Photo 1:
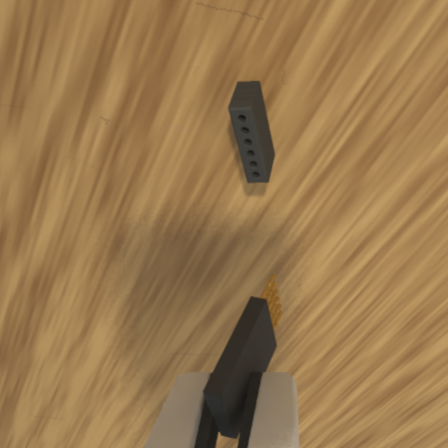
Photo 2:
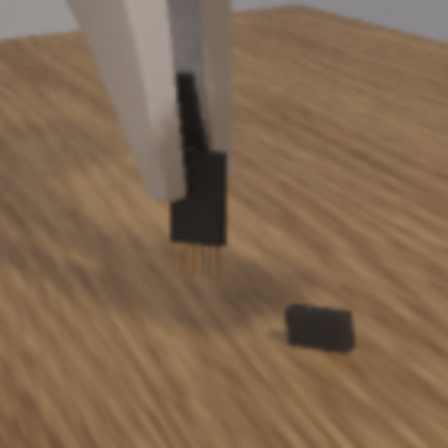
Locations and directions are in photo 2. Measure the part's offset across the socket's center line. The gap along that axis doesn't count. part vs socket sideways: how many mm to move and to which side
27.3 mm, right
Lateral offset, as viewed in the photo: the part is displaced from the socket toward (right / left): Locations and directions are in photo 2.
Left
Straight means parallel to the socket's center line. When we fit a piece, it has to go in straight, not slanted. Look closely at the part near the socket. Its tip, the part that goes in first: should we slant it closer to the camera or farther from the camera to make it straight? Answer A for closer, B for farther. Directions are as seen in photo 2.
B
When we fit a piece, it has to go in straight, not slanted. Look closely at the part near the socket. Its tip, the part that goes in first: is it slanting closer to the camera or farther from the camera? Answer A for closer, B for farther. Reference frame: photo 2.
A
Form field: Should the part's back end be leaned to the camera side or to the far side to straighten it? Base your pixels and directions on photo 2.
The back end should be leaned 10.0° to the camera side.
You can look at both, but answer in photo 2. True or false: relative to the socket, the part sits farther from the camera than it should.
True
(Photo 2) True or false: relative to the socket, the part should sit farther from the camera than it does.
False
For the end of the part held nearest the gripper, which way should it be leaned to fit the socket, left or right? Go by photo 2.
left
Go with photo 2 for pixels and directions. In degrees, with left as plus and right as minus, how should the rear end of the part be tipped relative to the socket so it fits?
+8.0°
